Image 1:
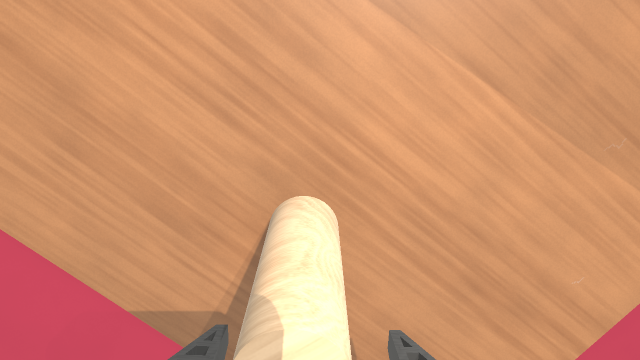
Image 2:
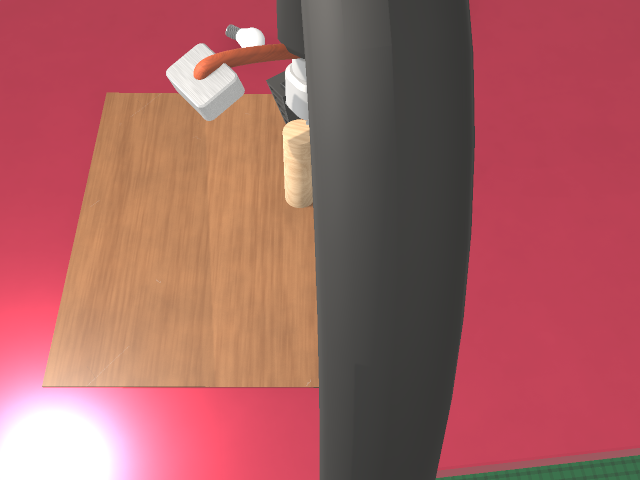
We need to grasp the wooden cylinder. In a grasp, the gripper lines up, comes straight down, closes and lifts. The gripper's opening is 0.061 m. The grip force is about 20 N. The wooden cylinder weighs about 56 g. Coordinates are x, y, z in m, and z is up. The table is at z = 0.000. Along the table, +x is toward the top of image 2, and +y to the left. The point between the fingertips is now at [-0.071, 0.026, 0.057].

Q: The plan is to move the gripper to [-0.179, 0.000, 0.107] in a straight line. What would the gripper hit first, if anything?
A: The wooden cylinder
